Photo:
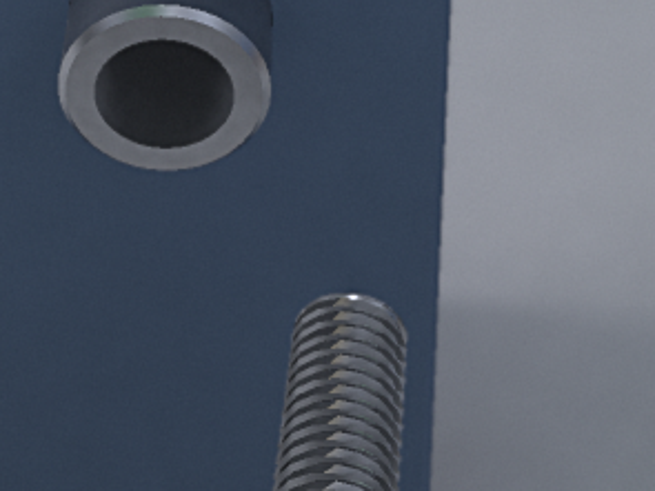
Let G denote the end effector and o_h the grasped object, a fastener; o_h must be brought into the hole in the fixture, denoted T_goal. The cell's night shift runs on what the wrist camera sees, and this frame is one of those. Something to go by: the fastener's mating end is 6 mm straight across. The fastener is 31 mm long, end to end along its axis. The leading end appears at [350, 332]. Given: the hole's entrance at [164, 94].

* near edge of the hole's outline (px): [164, 39]
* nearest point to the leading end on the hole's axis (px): [156, 192]
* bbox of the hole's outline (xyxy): [94, 39, 233, 148]
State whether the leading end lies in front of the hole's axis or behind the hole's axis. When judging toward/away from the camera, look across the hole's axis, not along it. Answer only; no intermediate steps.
behind
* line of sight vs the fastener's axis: 46°
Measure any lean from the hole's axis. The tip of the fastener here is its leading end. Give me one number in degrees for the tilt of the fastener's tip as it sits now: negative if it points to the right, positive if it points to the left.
-5°
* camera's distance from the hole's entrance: 11.6 cm
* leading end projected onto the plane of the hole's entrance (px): [347, 231]
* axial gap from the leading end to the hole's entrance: 7.3 mm
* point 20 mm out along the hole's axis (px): [139, 393]
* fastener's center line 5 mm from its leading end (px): [343, 407]
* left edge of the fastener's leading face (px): [293, 327]
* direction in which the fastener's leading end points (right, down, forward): [0.09, -0.49, 0.87]
